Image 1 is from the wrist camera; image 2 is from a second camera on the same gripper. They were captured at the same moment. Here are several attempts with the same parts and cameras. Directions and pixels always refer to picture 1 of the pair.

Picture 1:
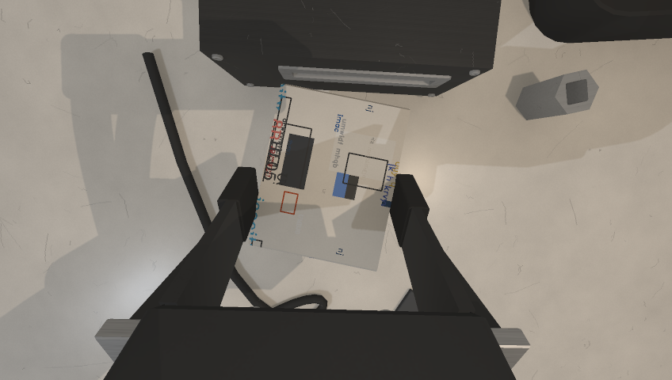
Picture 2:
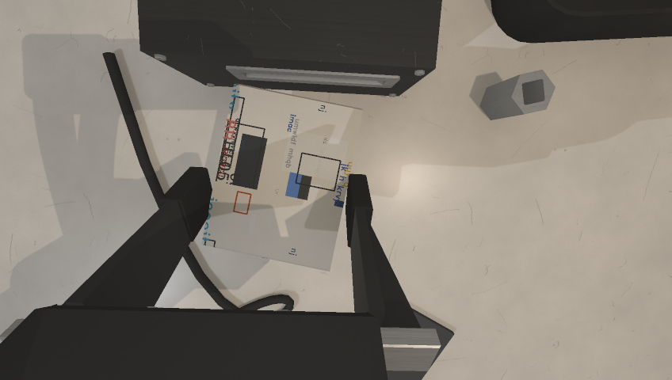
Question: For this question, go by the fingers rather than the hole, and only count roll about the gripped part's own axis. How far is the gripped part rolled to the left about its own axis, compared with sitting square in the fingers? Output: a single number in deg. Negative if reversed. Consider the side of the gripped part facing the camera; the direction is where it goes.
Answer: 3

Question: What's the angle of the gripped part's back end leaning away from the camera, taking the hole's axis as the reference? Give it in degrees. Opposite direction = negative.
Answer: -8

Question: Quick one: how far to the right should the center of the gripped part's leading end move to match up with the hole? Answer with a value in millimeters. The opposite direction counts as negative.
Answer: 9.1

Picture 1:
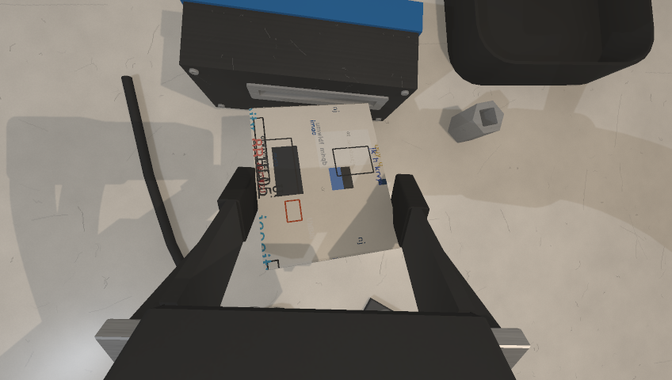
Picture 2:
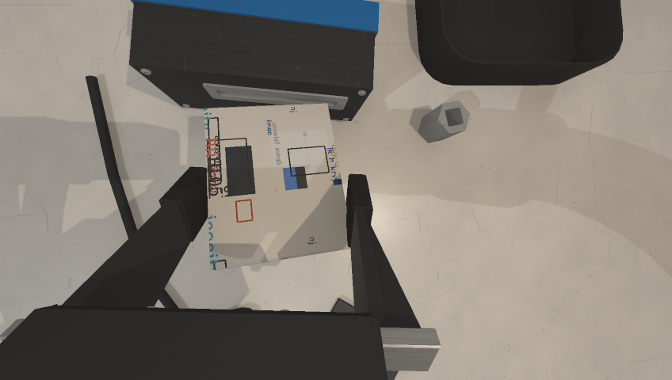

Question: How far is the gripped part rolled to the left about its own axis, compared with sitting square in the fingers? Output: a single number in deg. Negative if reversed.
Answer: -7

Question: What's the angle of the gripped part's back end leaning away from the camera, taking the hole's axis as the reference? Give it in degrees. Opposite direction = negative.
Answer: -15

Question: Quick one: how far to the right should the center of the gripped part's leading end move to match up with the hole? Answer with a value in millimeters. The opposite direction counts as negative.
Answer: 4.9

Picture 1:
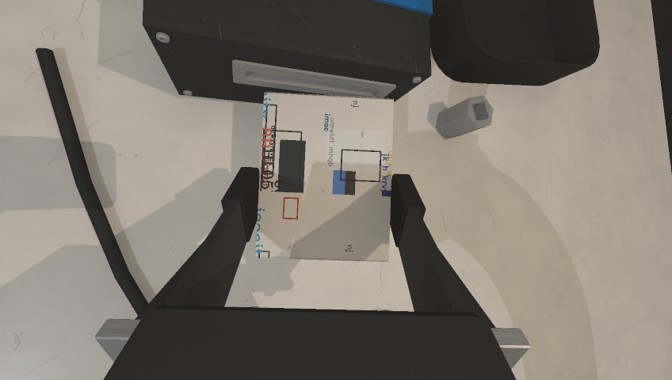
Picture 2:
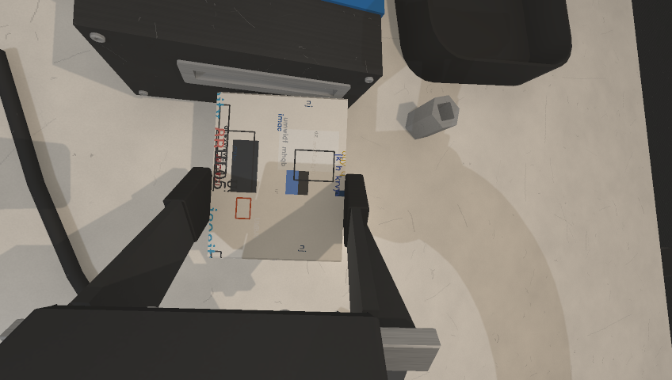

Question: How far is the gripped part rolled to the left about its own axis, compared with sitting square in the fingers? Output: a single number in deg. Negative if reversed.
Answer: 0

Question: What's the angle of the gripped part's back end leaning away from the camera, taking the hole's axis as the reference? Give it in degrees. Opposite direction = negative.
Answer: 2

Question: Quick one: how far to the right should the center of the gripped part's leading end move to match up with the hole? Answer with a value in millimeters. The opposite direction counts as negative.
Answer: -6.7

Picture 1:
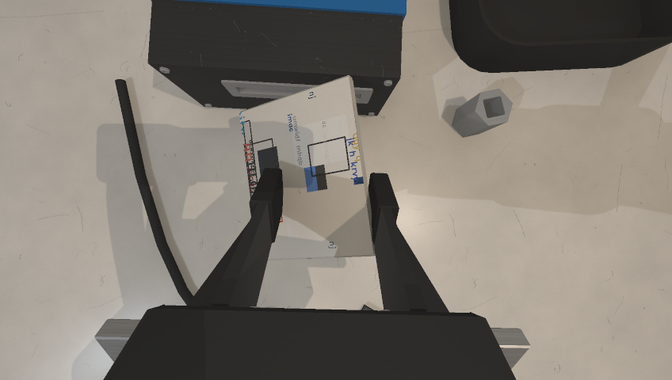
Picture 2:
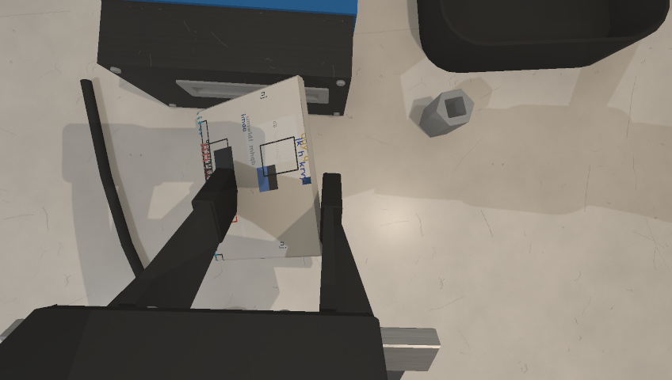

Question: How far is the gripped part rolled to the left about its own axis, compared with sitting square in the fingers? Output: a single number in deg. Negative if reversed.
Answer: 27

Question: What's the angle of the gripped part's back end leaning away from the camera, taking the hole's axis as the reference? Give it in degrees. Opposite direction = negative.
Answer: -2

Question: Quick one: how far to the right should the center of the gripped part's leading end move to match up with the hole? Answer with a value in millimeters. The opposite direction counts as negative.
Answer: 4.6
